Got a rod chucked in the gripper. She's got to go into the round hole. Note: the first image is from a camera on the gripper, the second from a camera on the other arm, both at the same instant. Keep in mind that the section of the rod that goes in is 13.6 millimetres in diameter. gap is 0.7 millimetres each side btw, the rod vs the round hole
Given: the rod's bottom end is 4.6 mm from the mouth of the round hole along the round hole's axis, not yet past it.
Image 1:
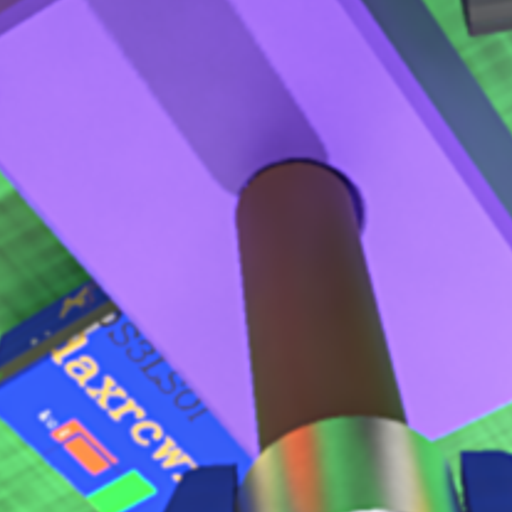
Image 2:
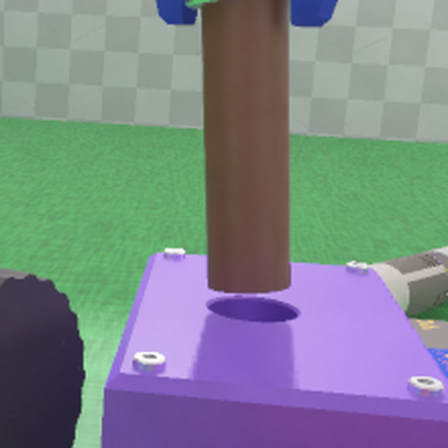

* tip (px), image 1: x=293, y=214
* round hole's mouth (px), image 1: x=300, y=215
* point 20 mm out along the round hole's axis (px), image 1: x=297, y=317
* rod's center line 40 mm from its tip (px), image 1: x=337, y=457
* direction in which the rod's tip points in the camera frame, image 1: [-0.13, -0.42, 0.90]
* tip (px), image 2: x=248, y=285
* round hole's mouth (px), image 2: x=252, y=308
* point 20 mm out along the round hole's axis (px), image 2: x=263, y=191
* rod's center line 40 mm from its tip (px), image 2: x=244, y=37
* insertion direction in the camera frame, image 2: [-0.04, 0.97, 0.25]
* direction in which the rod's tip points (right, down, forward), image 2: [0.05, 0.98, 0.18]
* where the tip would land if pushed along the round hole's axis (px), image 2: x=246, y=312
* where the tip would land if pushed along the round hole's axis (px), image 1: x=294, y=192

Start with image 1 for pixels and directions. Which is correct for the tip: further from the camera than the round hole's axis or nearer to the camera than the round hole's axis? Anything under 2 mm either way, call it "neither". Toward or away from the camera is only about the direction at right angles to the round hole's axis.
nearer

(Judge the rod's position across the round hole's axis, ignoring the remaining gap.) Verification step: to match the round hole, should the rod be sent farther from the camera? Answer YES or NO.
YES

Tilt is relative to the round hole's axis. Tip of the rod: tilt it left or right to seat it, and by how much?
Right by 7°

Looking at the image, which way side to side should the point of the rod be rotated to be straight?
Right

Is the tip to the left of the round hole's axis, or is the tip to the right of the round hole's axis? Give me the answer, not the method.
left
